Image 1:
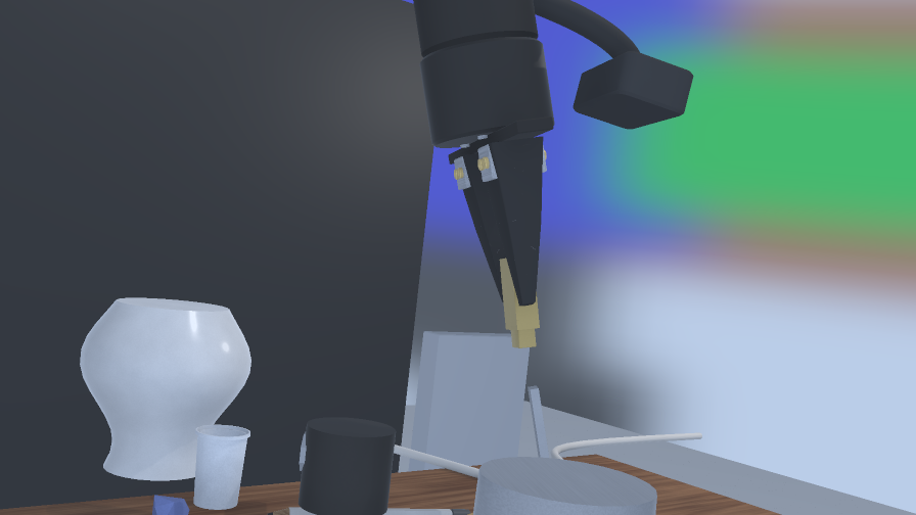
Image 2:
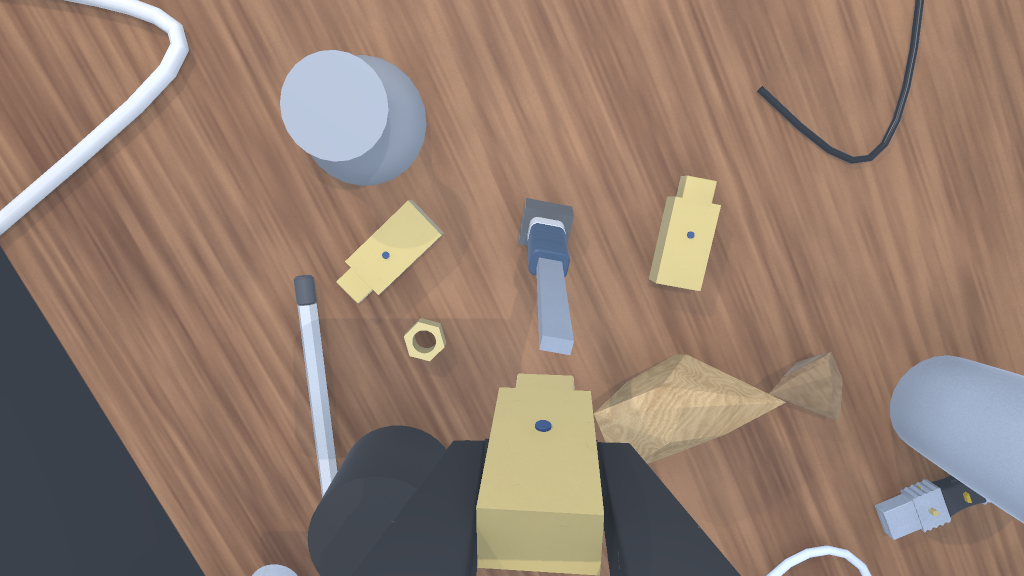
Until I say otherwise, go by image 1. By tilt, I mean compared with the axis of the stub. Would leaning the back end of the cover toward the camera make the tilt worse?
No

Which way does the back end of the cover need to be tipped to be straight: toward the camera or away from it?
The back end needs to be tipped toward the camera.

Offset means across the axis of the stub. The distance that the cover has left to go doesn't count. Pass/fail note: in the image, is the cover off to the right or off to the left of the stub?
Off to the left

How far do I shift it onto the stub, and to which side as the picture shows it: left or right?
1 mm to the right

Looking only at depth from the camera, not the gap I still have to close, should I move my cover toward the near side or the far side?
Toward the near side.

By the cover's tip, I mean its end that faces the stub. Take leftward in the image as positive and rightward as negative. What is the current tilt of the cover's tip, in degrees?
3°

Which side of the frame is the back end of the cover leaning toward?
Right
